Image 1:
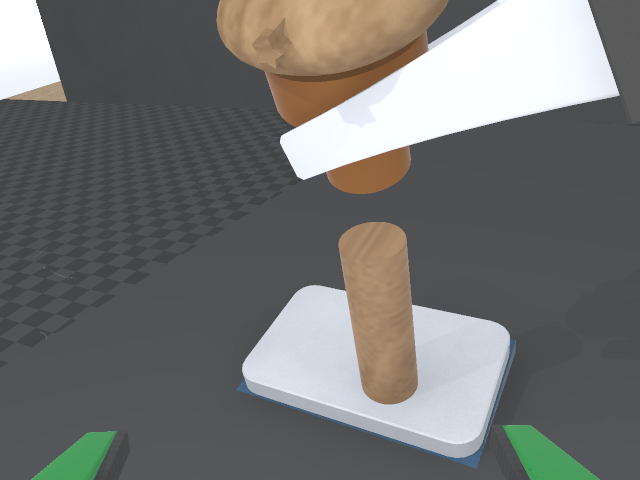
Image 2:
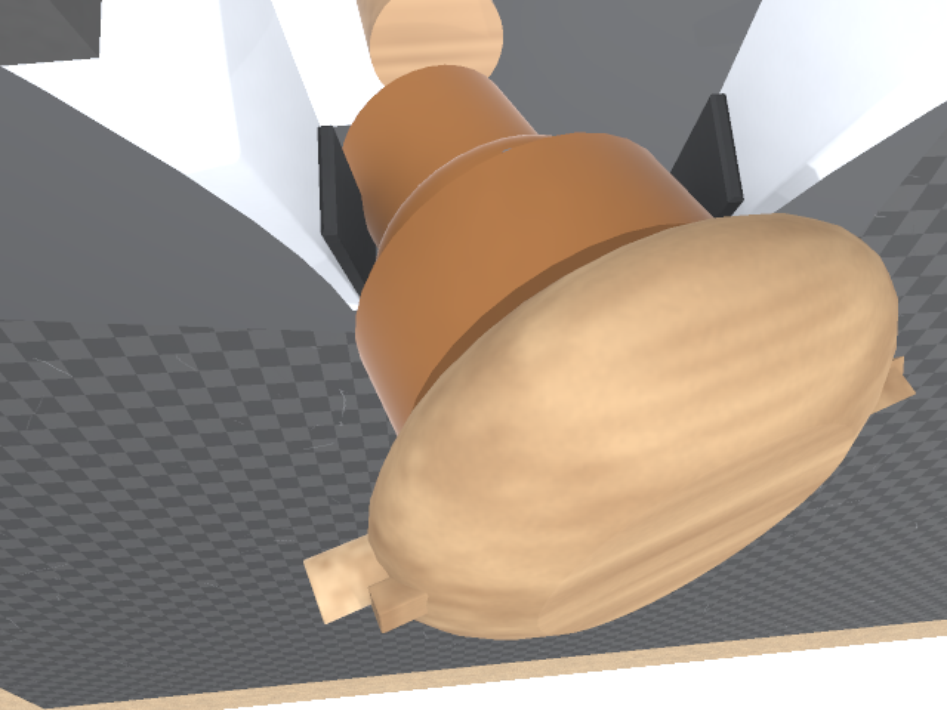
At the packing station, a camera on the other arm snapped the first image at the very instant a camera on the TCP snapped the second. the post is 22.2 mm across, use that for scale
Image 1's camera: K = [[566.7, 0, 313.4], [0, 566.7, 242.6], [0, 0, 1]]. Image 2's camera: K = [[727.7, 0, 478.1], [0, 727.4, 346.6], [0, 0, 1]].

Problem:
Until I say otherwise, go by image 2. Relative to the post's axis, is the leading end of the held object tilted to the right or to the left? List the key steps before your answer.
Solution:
Leading end at x=427, y=149
50 mm back along its center line: x=613, y=417
If it were straight, that would be at x=516, y=451
The difference has a component of 102.5 px to the right
At about 9.52 px/mm, that's 102.5 / 9.52 = 10.8 mm
Its tail end leans asin(10.8 / 50) = 12° that way, so its leading end points to the left
Answer: Left
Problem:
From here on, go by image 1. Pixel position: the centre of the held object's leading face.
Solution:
x=368, y=165
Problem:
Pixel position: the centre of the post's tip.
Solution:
x=372, y=240
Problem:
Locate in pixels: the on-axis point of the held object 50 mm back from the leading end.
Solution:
x=335, y=11
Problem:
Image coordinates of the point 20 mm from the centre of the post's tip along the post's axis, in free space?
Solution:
x=365, y=187
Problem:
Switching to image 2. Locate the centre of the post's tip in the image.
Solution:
x=437, y=46
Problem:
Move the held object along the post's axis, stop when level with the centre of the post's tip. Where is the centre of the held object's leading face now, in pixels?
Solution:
x=400, y=56
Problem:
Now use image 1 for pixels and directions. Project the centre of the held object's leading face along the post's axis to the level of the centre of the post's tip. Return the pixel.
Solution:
x=375, y=229
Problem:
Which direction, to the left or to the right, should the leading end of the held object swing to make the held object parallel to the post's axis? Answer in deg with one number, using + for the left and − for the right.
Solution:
+4
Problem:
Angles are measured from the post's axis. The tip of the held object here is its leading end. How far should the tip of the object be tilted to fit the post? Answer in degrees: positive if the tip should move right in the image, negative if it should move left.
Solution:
-4°
